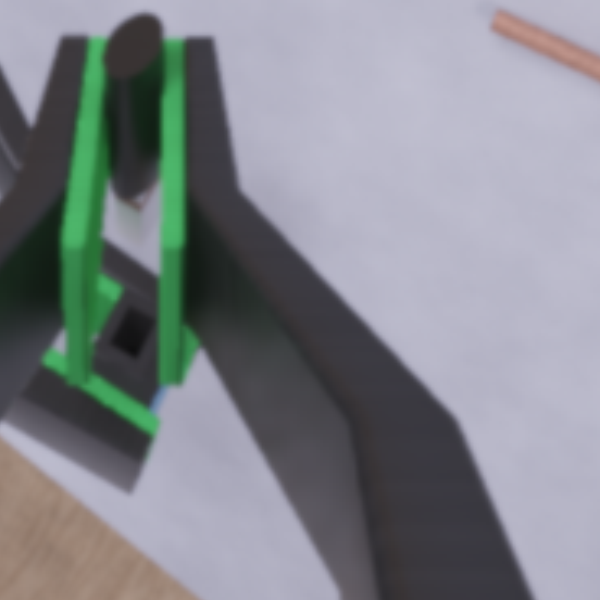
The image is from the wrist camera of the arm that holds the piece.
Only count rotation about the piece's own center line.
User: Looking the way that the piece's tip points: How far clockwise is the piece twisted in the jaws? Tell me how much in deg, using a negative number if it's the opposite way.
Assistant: 28
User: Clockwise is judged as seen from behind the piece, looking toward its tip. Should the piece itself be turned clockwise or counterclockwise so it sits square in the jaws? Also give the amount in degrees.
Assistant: counterclockwise, 28 degrees
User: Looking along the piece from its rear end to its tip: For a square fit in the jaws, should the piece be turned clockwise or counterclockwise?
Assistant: counterclockwise
